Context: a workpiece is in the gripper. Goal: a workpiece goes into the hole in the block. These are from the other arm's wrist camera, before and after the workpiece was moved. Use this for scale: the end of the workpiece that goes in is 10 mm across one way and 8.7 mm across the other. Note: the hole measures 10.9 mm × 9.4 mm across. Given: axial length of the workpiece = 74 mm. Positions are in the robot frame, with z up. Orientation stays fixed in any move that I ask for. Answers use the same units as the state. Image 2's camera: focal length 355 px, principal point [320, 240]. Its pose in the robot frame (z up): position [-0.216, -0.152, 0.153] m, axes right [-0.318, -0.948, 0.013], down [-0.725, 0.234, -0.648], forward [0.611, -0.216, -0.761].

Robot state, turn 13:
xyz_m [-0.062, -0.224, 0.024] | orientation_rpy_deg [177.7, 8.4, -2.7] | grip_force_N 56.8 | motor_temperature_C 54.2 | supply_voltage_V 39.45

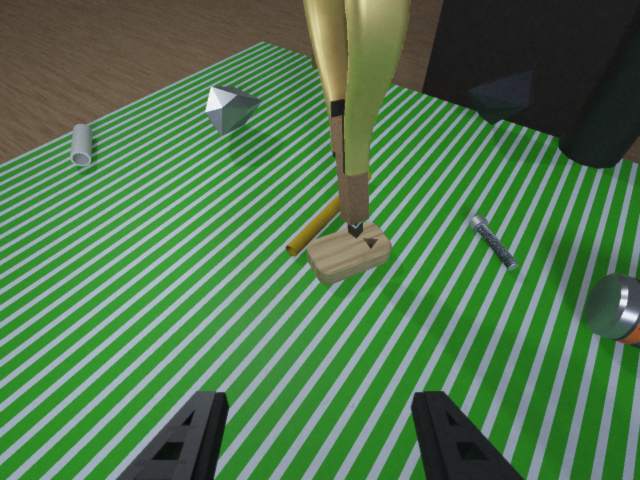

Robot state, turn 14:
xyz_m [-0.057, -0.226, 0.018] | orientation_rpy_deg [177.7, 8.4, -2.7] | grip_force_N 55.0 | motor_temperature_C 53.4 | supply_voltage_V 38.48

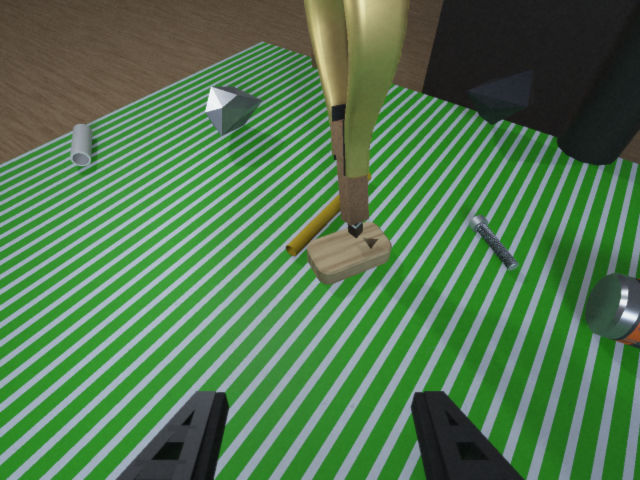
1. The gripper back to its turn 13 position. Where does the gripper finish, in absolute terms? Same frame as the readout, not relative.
[-0.062, -0.224, 0.024]

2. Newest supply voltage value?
38.48 V
